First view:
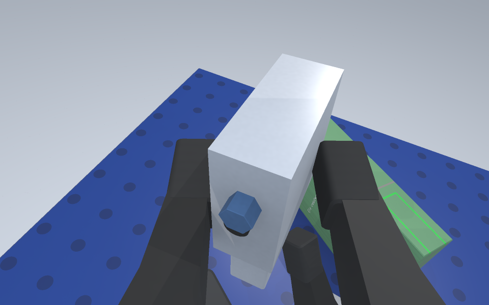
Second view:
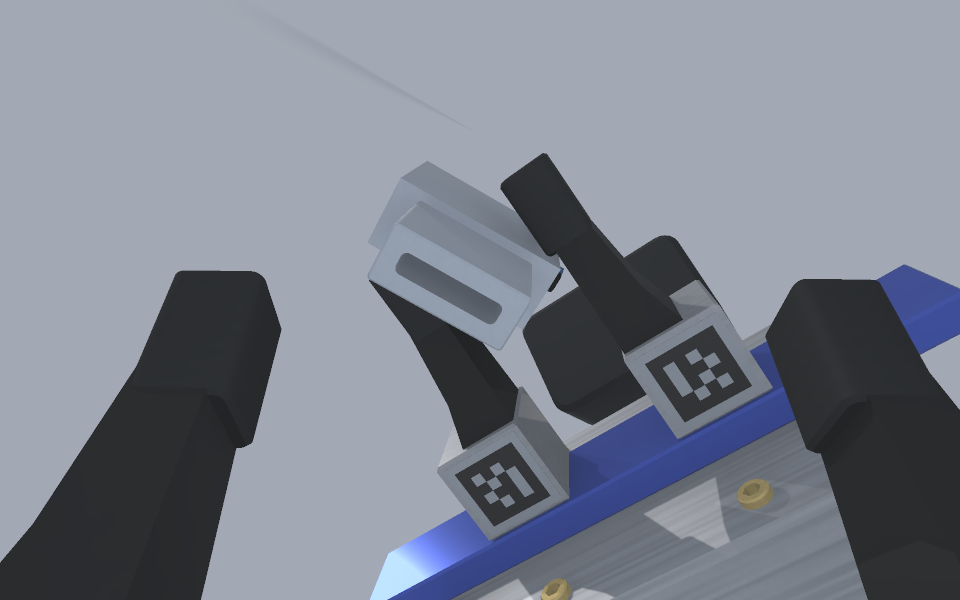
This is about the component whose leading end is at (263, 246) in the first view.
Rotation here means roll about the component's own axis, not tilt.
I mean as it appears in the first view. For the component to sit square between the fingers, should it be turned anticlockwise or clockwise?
anticlockwise
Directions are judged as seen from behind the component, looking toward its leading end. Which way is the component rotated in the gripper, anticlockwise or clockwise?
clockwise
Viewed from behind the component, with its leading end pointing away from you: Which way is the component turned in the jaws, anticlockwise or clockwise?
clockwise
